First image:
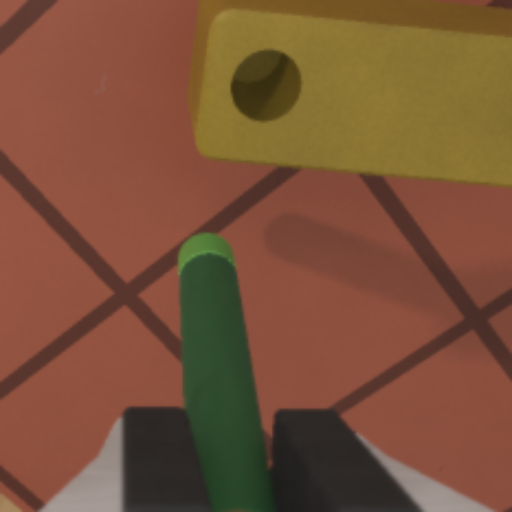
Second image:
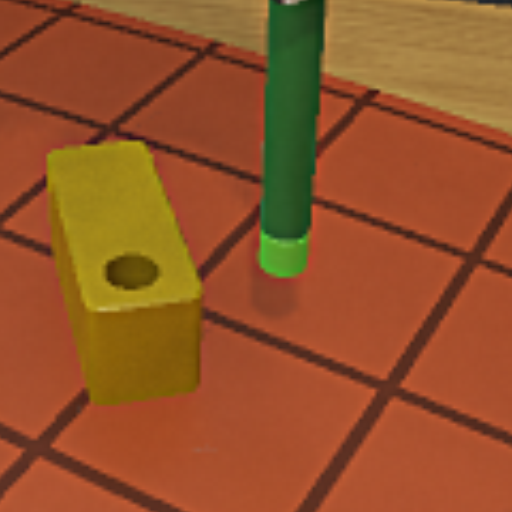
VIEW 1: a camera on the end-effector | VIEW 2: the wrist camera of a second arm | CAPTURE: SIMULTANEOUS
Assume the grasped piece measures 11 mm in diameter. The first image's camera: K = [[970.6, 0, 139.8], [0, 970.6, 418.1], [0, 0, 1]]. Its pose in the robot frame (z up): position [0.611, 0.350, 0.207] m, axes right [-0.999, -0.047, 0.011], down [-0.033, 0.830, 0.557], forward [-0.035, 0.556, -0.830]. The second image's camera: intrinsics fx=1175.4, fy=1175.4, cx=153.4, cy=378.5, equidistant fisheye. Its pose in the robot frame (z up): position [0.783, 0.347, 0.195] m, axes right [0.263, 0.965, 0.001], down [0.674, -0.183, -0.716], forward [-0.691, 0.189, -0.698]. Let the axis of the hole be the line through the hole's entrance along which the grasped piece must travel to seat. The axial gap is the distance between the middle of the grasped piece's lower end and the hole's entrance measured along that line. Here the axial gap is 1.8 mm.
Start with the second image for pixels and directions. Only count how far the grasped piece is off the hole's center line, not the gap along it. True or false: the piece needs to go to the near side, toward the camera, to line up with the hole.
True
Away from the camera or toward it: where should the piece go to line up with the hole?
Toward it
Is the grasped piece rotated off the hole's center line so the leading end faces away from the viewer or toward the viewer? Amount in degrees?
2 degrees away
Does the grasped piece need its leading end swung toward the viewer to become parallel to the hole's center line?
Yes
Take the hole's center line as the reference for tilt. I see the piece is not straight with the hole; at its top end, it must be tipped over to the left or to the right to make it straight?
It must be tipped to the right.
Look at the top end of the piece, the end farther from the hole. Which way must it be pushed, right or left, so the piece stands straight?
Right
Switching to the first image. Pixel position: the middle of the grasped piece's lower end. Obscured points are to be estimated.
(205, 257)
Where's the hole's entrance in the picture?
(266, 86)
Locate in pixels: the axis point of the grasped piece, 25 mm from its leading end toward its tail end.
(211, 312)
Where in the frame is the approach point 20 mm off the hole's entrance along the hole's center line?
(280, 120)
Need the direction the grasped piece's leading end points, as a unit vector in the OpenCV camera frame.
[0.02, -0.52, 0.85]
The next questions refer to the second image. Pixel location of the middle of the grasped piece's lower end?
(283, 263)
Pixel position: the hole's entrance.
(131, 271)
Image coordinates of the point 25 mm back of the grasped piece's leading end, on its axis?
(288, 174)
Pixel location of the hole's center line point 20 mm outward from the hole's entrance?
(130, 198)
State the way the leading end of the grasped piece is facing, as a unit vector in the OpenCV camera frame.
[0.03, 0.69, 0.73]
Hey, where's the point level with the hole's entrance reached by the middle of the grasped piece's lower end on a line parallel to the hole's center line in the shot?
(282, 270)
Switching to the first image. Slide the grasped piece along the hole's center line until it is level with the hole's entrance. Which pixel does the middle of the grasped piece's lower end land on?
(205, 254)
